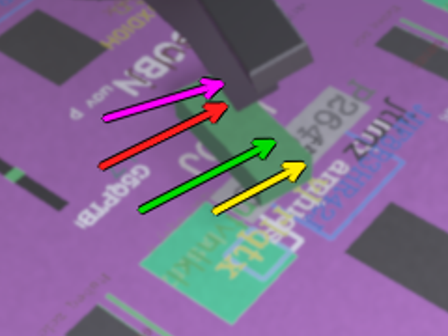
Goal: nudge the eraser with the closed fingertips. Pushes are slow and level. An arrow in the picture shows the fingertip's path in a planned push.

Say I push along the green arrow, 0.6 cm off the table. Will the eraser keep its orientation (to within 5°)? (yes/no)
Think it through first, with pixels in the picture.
The push goes from (141, 209) to (271, 142).
In the picture, it goes mostly right.
The center of mass is at (241, 135).
The push's line passes below the center of mass.
Pushing right, below the center of mass, turns it counterclockwise.
Answer: no
